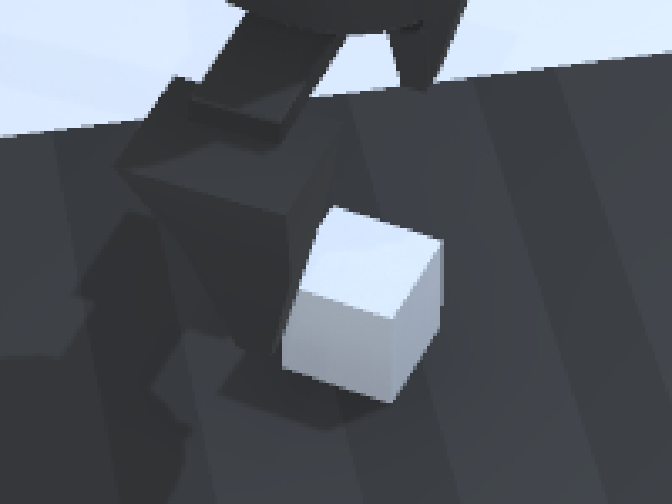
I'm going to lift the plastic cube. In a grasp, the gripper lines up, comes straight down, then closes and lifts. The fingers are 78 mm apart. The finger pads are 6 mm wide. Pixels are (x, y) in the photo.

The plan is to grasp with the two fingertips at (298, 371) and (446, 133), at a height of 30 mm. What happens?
The fingers miss it, and close on air.
